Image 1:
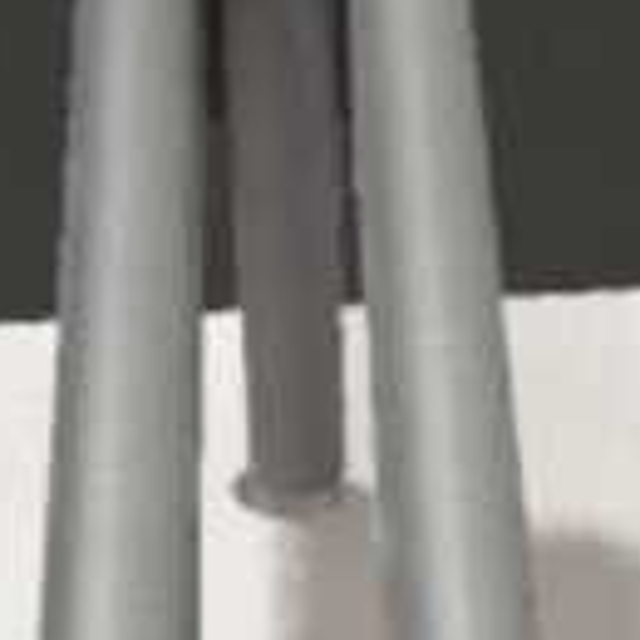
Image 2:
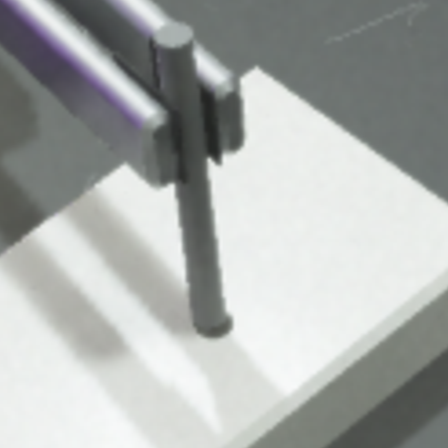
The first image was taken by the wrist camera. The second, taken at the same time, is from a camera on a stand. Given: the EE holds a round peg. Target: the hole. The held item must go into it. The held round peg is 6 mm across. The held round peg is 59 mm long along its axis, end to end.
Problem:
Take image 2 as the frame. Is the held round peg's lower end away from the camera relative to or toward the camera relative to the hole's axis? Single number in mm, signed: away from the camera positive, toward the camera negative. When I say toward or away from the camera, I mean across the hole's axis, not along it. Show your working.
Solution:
Image 2: bottom at x=209, y=315, hole at x=214, y=323
Image 1: bottom at x=298, y=465, hole at x=288, y=487
Let g be the gap along the axis, d the offset away from image 2's camera, and s the offset to the right in image 2
s ≈ -0.7 mm
In image 2 it looks 1.4 mm out along the axis: 0.65 g + 0.76 d = 1.4
In image 1 it looks 1.3 mm out along the axis: 0.84 g - 0.5 d + 0.22 s = 1.3
Solving: g = 1.9 mm, d = 0.2 mm
So: +0.2
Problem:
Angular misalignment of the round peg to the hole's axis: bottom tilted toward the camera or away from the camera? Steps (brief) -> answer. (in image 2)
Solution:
If it were straight, the round peg would be seen about 41° from end-on
It's seen about 48° from end-on
Its upper end leans 48 - 41 = 7° away from the camera, so its bottom points toward the camera
So: toward
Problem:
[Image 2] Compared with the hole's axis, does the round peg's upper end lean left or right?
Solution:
right
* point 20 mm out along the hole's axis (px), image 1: x=303, y=191
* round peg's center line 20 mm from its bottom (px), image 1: x=285, y=183
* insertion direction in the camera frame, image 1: [-0.06, 0.92, 0.38]
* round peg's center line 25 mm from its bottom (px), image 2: x=194, y=201
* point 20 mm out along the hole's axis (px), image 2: x=200, y=243
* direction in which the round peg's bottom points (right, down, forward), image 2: [-0.02, 0.69, 0.73]
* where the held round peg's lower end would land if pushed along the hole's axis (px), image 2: x=210, y=323
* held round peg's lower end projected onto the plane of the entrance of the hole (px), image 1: x=296, y=492
